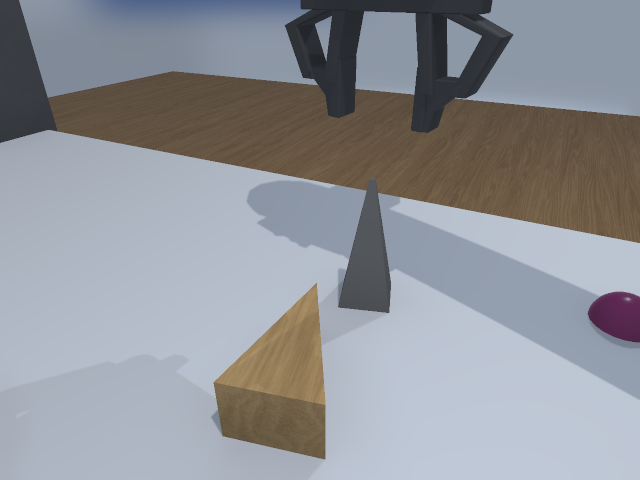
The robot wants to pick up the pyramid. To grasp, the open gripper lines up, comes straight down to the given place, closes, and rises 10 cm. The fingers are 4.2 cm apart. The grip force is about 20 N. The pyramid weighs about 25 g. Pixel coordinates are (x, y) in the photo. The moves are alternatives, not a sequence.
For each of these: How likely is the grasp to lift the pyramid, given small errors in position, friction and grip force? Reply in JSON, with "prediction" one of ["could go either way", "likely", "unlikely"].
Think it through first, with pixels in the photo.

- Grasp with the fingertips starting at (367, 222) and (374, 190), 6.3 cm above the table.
Way in: clear.
The fingers overlap it by 1.5 cm from their tips.
Width at the pads: 0.7 cm
Once gripped, the pads press on it about 10° from head-on.
Weight: about 25 g
Center of mass: (367, 266), 0.0 cm horizontally from the middle of where it's gripped
The pads can hold that.
Answer: {"prediction": "likely"}

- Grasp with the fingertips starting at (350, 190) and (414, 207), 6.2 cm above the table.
Way in: clear.
The fingers overlap it by 0.3 cm from their tips.
They meet a corner or a slope.
That's too steep for friction to hold.
Answer: {"prediction": "unlikely"}
